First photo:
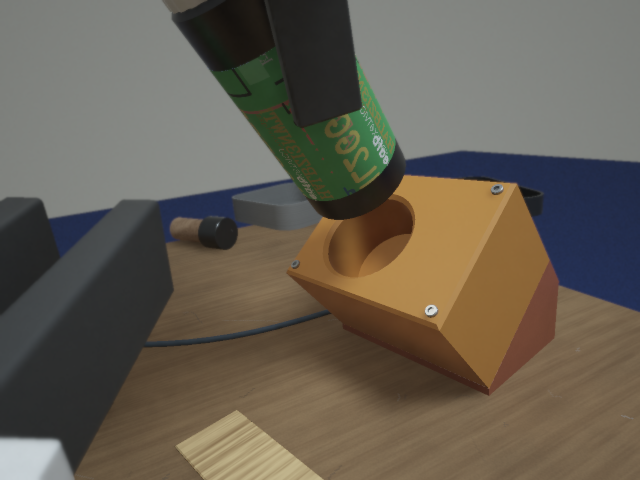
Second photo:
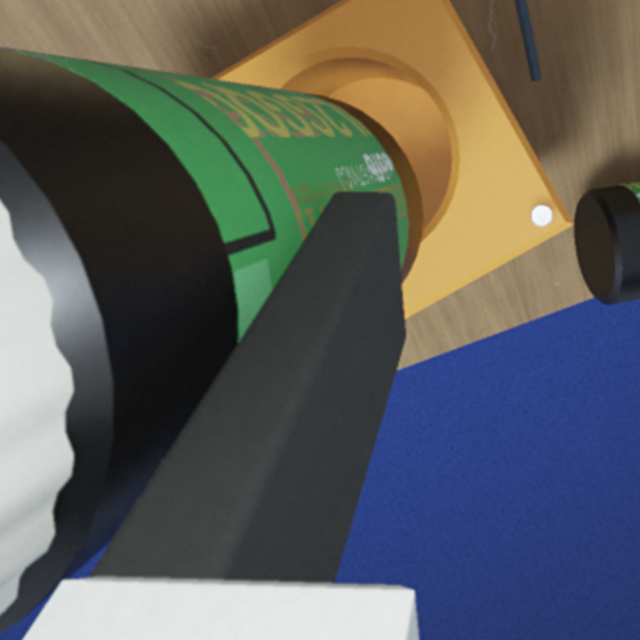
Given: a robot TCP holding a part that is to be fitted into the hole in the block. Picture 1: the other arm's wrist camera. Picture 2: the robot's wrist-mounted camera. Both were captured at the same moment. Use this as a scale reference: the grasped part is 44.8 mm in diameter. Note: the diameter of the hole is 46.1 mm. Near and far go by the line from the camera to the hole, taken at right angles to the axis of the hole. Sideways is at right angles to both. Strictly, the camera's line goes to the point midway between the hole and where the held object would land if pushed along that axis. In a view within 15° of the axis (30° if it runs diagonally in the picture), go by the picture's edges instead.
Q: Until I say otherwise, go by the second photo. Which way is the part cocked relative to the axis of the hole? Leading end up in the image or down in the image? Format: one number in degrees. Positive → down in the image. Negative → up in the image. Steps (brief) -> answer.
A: Leading end at x=311, y=213
50 mm back along its center line: x=161, y=257
If it were straight, that would be at x=182, y=226
The difference has a component of 31.1 px down in the image
At about 8.1 px/mm, that's 31.1 / 8.1 = 3.8 mm
Its rear end leans asin(3.8 / 50) = 4° that way, so its leading end points up in the image
So: -4

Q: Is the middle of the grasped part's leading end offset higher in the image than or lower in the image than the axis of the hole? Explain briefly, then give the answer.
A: Leading end at x=311, y=213, hole at x=350, y=158
Gap along the axis ≈ 27.2 mm
Pushed straight in, it lands at x=348, y=209
Its miss has a component of 51.1 px down in the image
Scale that way ≈ 4.37 px/mm
Offset = 51.1 / 4.37 = 11.7 mm
So: lower

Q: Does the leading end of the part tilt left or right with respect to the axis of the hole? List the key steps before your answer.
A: Leading end at x=311, y=213
50 mm back along its center line: x=161, y=257
If it were straight, that would be at x=182, y=226
The difference has a component of 23.3 px left
At about 8.03 px/mm, that's 23.3 / 8.03 = 2.9 mm
Its rear end leans asin(2.9 / 50) = 3° that way, so its leading end points right
So: right

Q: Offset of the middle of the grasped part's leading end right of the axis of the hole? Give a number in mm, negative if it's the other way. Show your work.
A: Leading end at x=311, y=213, hole at x=350, y=158
Gap along the axis ≈ 27.2 mm
Pushed straight in, it lands at x=348, y=209
Its miss has a component of 3.6 px left
Scale that way ≈ 4.33 px/mm
Offset = 3.6 / 4.33 = 0.8 mm
So: -0.8

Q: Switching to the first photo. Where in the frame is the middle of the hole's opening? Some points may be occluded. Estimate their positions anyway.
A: x=366, y=234

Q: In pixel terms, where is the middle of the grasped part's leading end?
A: x=358, y=182

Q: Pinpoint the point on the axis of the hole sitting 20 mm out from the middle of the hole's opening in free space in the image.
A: x=345, y=208

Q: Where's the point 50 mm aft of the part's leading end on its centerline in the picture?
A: x=301, y=89

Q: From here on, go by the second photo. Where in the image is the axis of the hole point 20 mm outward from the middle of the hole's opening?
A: x=324, y=153

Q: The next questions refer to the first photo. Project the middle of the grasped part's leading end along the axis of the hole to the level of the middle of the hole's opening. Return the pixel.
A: x=386, y=219
